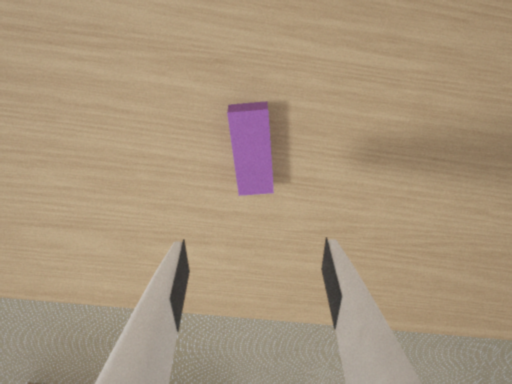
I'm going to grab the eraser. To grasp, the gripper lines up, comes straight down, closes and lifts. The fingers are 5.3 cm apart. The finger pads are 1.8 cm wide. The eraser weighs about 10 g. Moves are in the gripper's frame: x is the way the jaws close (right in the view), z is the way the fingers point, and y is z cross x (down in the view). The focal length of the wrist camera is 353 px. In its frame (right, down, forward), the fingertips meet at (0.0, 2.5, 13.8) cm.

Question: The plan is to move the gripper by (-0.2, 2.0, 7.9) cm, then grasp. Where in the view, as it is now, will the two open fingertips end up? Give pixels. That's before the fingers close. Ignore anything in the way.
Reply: (206, 185) and (294, 184)

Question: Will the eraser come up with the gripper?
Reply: Yes

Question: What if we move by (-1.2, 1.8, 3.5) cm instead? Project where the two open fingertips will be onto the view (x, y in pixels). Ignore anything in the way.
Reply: (178, 230) and (284, 229)

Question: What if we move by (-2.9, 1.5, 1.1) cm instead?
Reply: (128, 262) and (248, 261)

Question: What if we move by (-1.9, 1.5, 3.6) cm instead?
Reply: (163, 226) and (269, 225)

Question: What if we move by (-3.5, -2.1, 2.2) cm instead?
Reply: (104, 181) and (233, 179)

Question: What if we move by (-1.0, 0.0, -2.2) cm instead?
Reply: (147, 304) and (304, 301)

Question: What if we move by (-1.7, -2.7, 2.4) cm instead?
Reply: (145, 164) and (278, 162)

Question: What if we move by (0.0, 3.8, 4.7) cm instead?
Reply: (207, 243) and (302, 242)

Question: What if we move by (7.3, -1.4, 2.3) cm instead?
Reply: (363, 191) and (489, 189)
